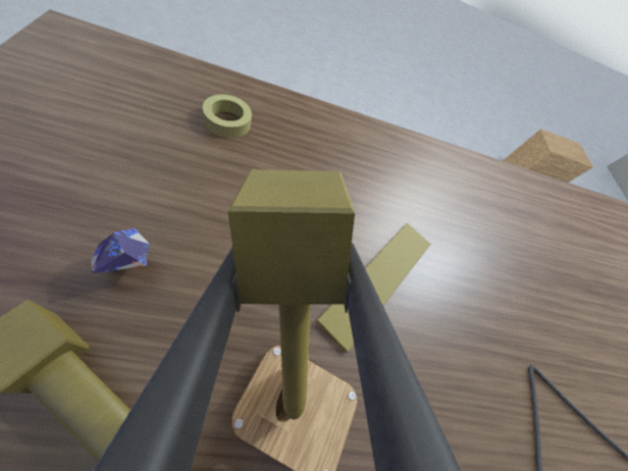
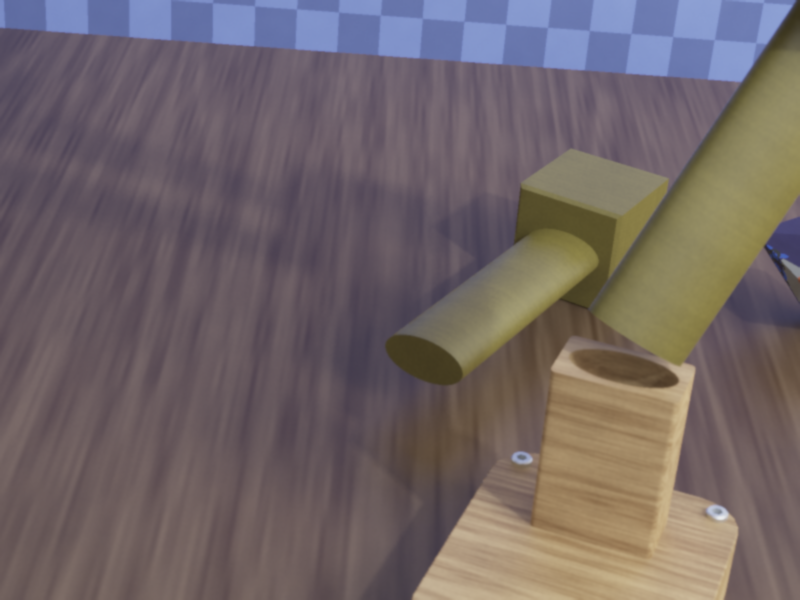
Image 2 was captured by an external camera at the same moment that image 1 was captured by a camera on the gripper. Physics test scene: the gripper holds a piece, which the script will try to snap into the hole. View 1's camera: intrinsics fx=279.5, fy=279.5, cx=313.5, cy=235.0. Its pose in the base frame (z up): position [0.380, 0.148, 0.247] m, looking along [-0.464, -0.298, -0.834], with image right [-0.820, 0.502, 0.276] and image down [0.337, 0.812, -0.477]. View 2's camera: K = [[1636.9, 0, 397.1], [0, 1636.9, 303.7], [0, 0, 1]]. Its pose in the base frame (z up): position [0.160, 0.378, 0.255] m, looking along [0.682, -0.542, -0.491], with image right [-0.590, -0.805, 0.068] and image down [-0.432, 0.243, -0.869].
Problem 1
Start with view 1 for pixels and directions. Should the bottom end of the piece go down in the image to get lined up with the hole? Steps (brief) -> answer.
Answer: Tip at (295, 395), hole at (290, 397)
Gap along the axis ≈ 7.5 mm
Pushed straight in, it lands at (291, 395)
Its miss has a component of 2.5 px up in the image
Scale that way ≈ 2.26 px/mm
Offset = 2.5 / 2.26 = 1.1 mm
=> yes
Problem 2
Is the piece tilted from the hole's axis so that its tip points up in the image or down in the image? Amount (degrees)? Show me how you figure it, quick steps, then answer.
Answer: Tip at (295, 395)
50 mm back along its center line: (294, 323)
If it were straight, that would be at (327, 394)
The difference has a component of 72.7 px up in the image
At about 2.93 px/mm, that's 72.7 / 2.93 = 24.8 mm
Its tail end leans asin(24.8 / 50) = 30° that way, so its tip points down in the image
=> down, 30°
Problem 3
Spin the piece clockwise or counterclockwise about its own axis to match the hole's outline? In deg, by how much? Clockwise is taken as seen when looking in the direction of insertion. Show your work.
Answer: Across its tip, its midline runs from (282, 395) to (307, 394)
Matched to the hole, that would run from (284, 390) to (306, 399)
So it's rolled about 23° counterclockwise
=> clockwise, 23°
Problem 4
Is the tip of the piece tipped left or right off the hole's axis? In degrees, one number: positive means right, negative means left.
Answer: 12
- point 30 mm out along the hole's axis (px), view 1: (305, 398)
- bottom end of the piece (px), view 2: (634, 338)
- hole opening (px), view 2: (623, 368)
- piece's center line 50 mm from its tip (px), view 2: (779, 125)
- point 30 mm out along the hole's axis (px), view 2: (644, 235)
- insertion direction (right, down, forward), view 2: [-0.07, 0.87, 0.49]
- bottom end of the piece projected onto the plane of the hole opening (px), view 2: (629, 369)
